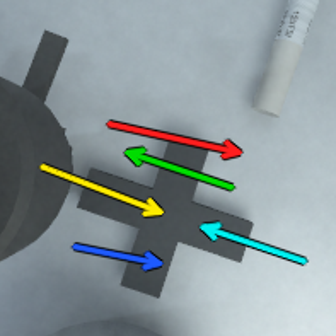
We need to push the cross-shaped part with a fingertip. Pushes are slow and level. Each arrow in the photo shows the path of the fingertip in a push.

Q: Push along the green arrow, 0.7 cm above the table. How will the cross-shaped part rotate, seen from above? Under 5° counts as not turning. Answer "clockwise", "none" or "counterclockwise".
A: counterclockwise

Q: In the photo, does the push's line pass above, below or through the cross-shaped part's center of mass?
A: Above it

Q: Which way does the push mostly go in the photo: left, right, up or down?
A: left

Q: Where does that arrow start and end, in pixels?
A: From [231, 187] to [128, 152]
